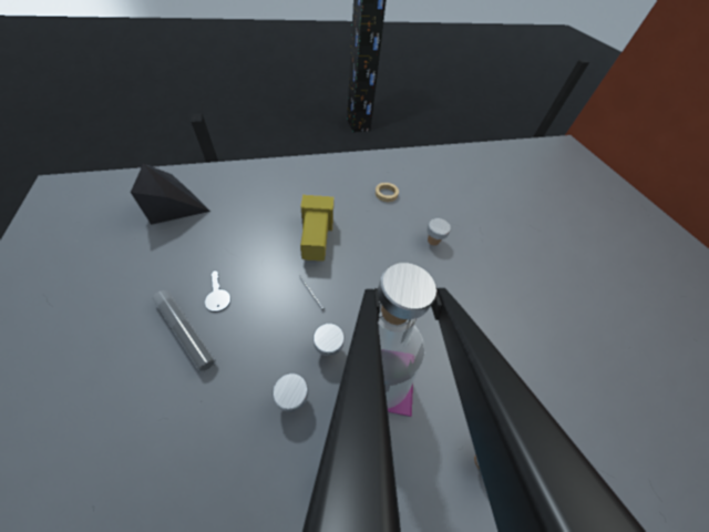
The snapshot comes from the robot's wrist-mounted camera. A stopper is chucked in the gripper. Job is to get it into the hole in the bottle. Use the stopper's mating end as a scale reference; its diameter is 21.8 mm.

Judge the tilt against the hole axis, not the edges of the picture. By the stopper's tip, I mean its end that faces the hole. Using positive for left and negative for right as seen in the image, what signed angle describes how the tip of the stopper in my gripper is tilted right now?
8.6°
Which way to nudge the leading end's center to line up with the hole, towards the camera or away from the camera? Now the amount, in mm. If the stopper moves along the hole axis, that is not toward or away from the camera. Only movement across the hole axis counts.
away, 4.5 mm
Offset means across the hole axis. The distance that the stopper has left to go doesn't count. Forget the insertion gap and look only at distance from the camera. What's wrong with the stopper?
Too close to the camera.
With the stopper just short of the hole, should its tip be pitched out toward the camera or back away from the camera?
Back away from the camera
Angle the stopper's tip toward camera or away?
away
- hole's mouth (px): (395, 311)
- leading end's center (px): (394, 312)
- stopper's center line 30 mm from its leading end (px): (409, 285)
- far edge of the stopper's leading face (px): (397, 300)
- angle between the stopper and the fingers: 73.1°
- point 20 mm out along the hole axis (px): (398, 294)
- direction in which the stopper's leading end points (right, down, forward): [-0.15, 0.60, 0.78]
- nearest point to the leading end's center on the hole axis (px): (396, 305)
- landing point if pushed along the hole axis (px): (393, 317)
